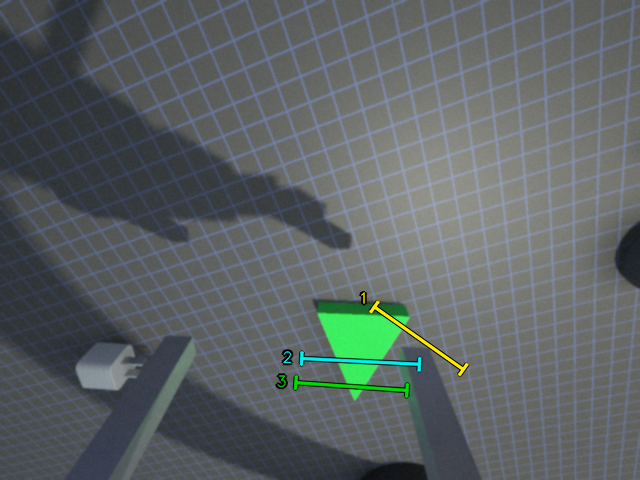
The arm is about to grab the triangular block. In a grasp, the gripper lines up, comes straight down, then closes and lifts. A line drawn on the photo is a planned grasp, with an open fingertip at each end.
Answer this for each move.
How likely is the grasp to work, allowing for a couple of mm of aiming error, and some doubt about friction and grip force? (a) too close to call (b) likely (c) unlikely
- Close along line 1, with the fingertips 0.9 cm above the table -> c
